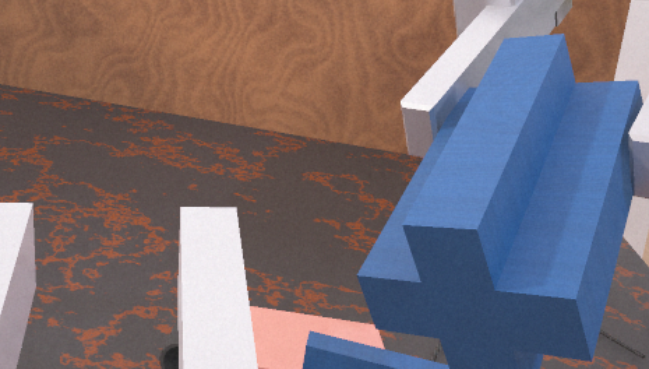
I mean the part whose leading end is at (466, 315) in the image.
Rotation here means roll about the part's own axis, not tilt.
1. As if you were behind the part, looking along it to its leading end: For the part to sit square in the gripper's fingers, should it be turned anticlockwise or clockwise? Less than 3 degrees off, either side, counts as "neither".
anticlockwise
